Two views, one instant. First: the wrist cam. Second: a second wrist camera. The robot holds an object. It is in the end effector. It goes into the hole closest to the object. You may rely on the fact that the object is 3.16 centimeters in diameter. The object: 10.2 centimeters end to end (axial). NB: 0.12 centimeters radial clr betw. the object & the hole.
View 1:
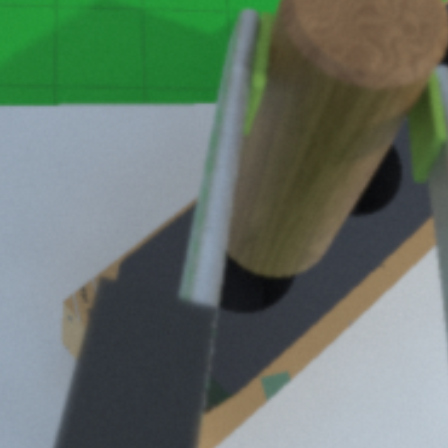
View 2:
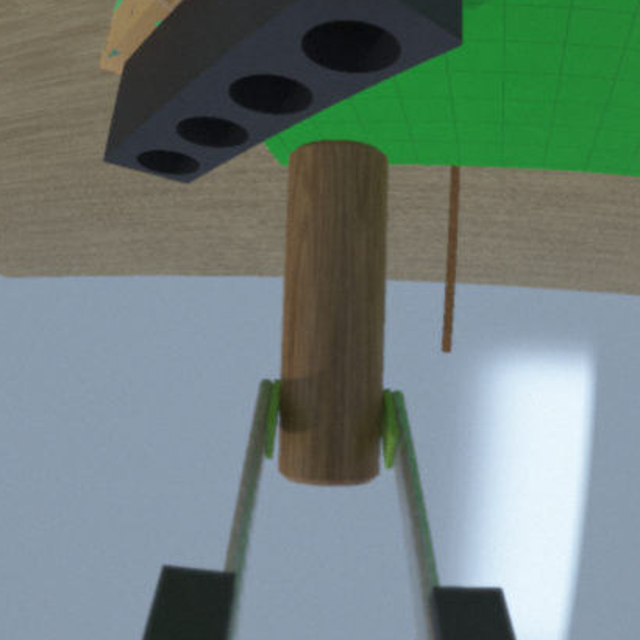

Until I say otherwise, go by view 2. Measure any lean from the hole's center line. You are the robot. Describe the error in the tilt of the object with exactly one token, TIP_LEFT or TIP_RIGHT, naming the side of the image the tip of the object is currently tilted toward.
TIP_LEFT

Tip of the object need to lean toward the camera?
No

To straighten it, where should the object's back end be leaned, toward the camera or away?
It should be leaned toward the camera.

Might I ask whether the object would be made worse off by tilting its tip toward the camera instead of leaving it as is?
Yes
